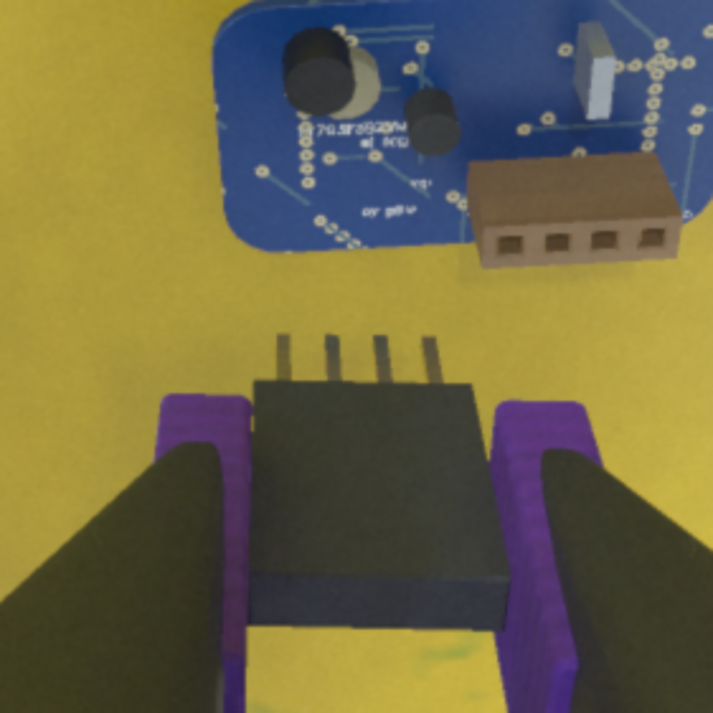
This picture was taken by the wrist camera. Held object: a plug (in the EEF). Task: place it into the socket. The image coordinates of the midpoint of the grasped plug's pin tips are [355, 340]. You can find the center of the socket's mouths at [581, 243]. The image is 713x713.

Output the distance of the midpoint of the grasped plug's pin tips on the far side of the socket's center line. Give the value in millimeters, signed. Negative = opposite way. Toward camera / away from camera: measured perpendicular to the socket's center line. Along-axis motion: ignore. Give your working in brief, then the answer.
Leading end at [355, 340], socket at [581, 243]
Gap along the axis ≈ 7.3 mm
Pushed straight in, it lands at [350, 293]
Its miss has a component of 3.4 px further from the camera
Scale that way ≈ 6.9 px/mm
Offset = 3.4 / 6.9 = 0.5 mm
So: 0.5
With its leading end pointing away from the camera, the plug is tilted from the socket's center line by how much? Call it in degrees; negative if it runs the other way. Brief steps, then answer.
If it were straight, the plug would be seen about 44° from end-on
It's seen about 36° from end-on
Its tail end leans 44 - 36 = 8° nearer to the camera, so its leading end points further from the camera
So: 8
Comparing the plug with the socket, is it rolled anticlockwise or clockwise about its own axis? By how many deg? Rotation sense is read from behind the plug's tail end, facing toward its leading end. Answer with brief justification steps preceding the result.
Across its leading end, its midline runs from [276, 339] to [435, 342]
Matched to the socket, that would run from [276, 343] to [435, 337]
So it's rolled about 4° clockwise
So: clockwise, 4°
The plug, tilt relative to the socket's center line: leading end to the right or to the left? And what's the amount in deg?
0°
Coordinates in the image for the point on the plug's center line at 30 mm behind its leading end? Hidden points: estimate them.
[373, 547]
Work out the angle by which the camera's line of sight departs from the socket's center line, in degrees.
42°
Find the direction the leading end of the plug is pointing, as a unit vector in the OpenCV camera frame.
[0.01, -0.44, 0.90]
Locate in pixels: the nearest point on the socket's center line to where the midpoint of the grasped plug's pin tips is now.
[596, 289]
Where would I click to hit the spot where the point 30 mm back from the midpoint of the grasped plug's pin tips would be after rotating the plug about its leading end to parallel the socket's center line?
[383, 582]
